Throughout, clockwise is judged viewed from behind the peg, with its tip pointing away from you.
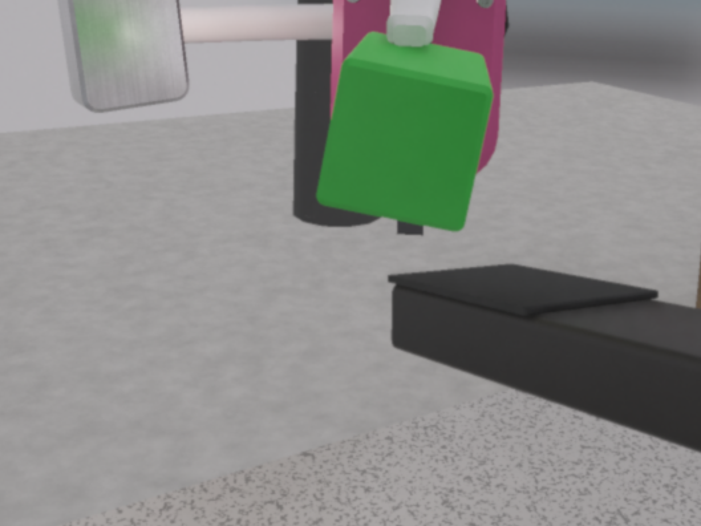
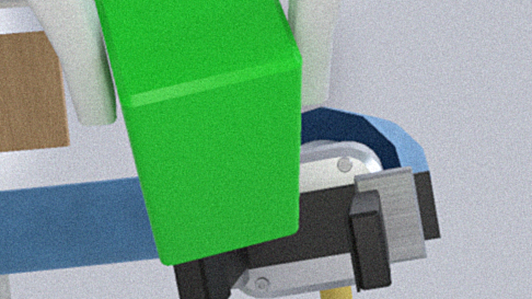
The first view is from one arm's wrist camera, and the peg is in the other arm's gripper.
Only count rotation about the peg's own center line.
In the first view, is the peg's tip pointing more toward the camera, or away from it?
toward
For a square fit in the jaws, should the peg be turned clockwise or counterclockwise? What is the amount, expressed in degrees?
9° clockwise
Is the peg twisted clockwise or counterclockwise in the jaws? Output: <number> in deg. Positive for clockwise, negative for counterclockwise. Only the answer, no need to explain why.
-9
